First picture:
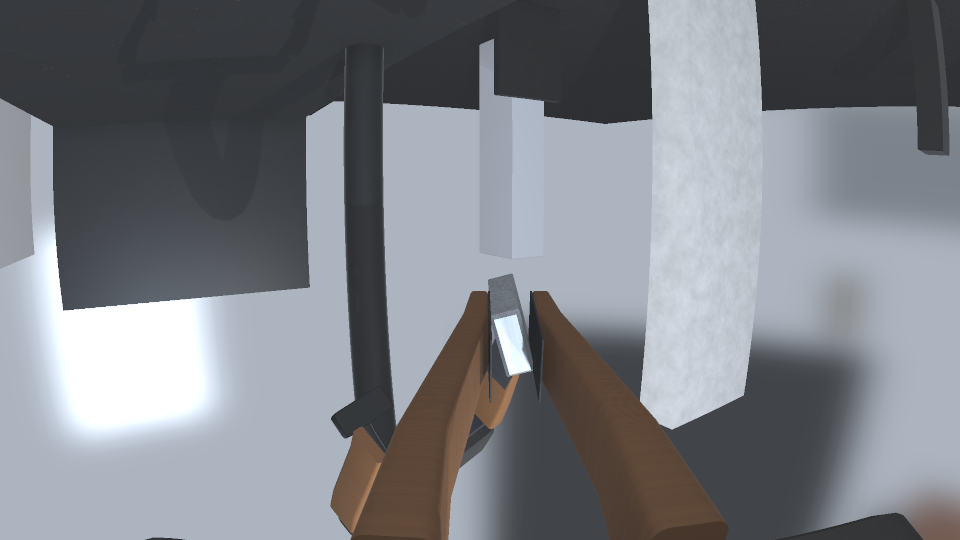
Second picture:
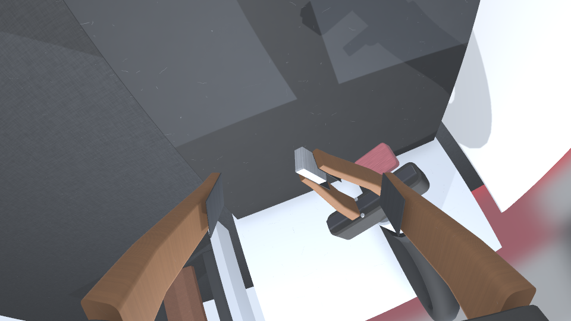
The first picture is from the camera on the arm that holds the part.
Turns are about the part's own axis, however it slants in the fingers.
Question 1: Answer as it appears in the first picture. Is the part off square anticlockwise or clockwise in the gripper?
anticlockwise
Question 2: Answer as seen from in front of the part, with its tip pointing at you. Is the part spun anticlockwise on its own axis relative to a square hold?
no
